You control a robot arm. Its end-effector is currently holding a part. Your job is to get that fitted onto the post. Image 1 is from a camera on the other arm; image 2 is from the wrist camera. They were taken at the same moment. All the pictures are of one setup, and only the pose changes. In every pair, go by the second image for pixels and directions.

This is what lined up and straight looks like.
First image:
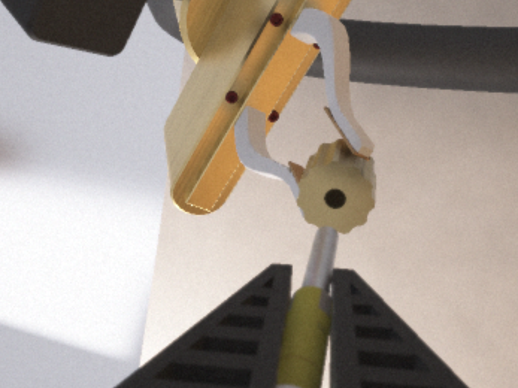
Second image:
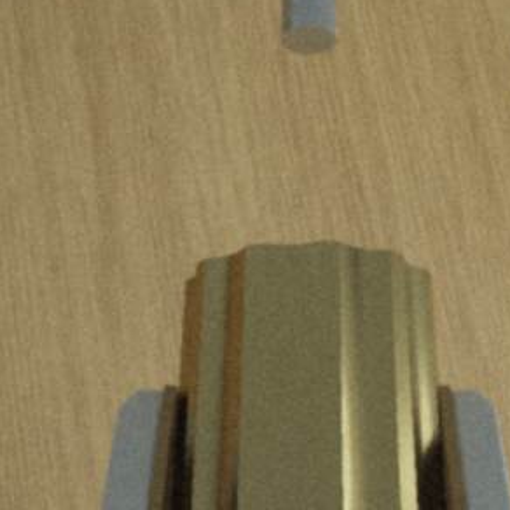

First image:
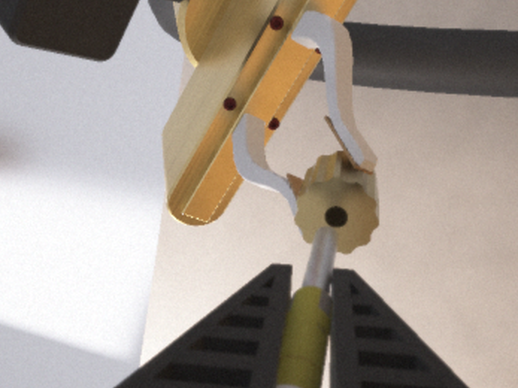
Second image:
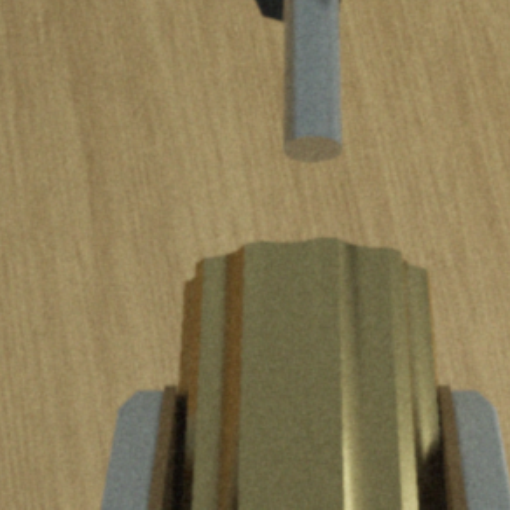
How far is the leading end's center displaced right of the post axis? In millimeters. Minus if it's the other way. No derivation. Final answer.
-0.5

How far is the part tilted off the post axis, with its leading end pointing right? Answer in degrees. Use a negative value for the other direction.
0

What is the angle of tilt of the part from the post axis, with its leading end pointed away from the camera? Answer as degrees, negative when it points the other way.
1

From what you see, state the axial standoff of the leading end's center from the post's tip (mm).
11.5 mm
